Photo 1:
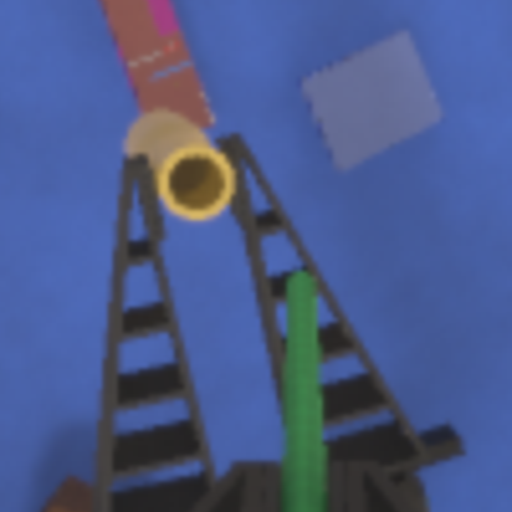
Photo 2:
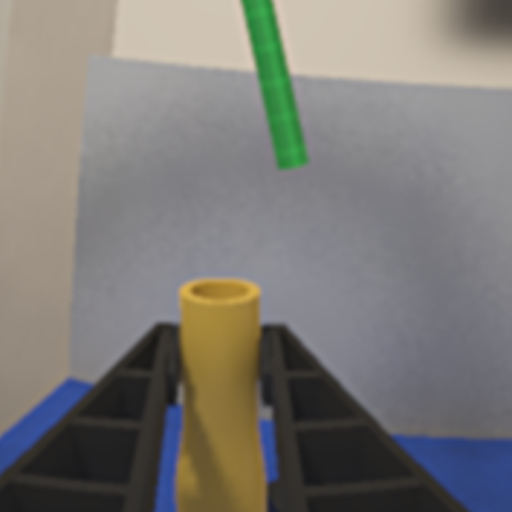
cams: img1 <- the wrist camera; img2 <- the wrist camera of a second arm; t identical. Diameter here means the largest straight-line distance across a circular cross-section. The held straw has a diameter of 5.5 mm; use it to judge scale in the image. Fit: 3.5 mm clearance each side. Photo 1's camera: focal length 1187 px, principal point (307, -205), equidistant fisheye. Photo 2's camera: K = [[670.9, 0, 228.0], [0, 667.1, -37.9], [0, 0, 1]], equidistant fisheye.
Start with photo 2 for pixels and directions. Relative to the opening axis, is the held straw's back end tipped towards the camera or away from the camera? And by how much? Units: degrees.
towards, 3°

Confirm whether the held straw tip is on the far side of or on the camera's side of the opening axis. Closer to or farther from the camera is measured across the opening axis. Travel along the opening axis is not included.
camera's side

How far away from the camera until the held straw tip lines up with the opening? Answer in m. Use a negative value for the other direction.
0.0200
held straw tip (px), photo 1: (301, 284)
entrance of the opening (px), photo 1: (196, 182)
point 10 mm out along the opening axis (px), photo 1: (202, 188)
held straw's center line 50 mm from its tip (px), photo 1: (302, 377)
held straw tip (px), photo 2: (293, 165)
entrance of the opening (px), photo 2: (219, 290)
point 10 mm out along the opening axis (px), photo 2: (219, 245)
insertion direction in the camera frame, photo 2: [0.00, 0.99, -0.16]
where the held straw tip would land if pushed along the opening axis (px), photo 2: (291, 325)
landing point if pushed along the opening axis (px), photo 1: (273, 257)

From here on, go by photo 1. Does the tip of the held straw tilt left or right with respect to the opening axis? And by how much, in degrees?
right, 12°

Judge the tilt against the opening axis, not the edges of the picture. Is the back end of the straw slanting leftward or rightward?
It slants leftward.
